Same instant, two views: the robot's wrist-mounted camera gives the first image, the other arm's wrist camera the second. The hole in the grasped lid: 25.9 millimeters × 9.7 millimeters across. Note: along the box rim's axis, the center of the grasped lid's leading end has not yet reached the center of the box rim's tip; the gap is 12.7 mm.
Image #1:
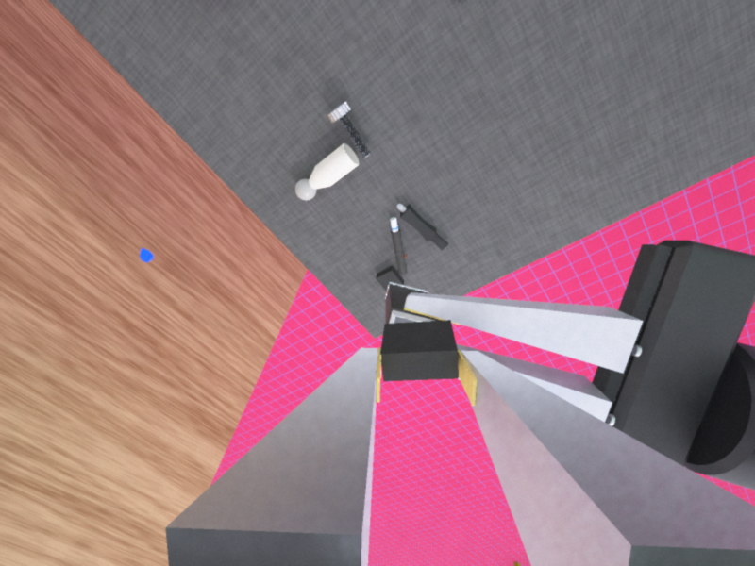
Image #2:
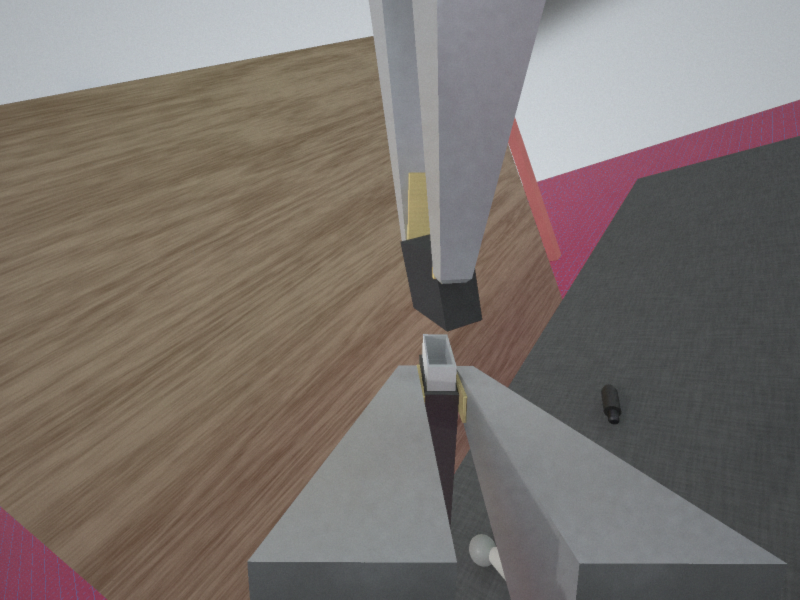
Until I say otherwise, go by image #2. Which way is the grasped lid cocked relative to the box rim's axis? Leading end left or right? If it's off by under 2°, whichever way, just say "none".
Right
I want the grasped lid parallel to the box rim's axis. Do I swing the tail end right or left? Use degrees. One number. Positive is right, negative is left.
12
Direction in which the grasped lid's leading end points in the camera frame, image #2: [0.20, 0.93, 0.30]
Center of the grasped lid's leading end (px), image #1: (418, 333)
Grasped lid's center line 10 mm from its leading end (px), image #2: (440, 286)
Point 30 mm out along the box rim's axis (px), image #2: (442, 264)
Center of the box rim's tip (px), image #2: (438, 349)
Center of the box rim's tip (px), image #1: (416, 329)
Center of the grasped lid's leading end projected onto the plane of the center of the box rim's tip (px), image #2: (443, 348)
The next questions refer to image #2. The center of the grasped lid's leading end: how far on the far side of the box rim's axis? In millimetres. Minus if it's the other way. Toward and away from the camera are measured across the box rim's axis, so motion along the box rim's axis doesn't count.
1.0
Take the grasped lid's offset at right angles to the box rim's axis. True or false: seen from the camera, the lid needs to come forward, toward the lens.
True
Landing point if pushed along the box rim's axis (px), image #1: (415, 325)
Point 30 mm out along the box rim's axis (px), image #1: (422, 352)
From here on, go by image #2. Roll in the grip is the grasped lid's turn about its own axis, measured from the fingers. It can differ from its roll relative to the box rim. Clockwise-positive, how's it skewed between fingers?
-7°
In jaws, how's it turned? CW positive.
-7°
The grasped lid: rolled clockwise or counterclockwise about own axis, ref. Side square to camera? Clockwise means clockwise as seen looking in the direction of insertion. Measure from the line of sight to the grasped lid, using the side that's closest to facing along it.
Counterclockwise
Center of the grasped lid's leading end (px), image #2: (444, 314)
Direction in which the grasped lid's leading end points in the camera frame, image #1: [0.09, -0.35, 0.93]
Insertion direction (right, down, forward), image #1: [0.02, -0.16, 0.99]
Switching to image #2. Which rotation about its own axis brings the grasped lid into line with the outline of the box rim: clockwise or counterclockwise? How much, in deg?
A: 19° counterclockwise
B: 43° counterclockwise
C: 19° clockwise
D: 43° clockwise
C
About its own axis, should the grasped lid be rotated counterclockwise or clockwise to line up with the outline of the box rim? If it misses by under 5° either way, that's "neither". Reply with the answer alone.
Clockwise
